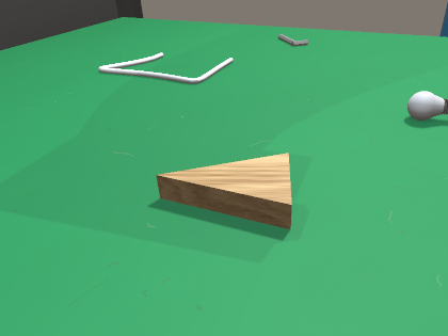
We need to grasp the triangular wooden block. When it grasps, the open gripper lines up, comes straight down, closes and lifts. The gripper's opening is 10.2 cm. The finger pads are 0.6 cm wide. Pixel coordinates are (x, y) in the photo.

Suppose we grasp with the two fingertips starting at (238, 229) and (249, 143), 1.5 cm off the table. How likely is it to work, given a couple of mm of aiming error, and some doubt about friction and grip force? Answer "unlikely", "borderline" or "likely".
borderline
